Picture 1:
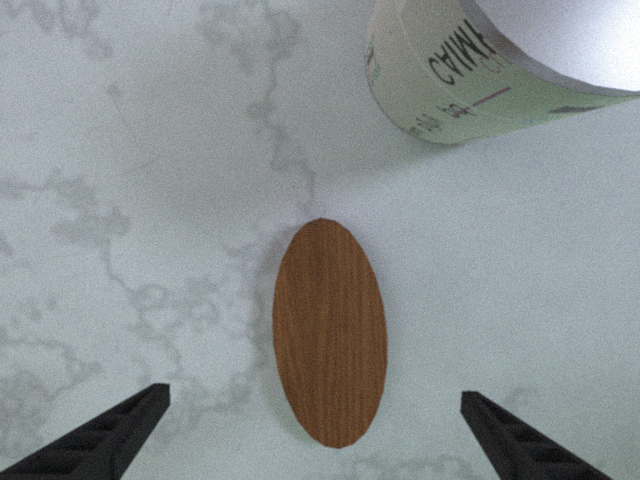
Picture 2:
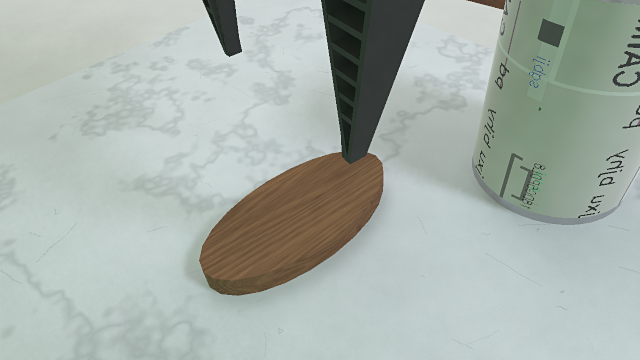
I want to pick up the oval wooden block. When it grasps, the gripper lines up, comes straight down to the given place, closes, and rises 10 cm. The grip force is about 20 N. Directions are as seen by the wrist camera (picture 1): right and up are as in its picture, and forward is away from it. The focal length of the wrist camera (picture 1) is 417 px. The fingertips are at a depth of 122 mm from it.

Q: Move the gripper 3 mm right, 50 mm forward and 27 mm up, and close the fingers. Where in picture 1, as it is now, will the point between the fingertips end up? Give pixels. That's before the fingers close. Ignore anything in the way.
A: (324, 286)

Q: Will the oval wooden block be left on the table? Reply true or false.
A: true

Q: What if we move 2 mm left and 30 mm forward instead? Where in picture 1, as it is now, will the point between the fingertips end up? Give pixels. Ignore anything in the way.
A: (310, 366)

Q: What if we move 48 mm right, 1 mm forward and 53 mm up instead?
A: (477, 215)

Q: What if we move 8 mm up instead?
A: (315, 369)

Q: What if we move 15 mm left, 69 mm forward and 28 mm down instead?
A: (284, 402)

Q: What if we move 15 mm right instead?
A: (366, 397)

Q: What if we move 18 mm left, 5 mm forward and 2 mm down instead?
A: (258, 396)
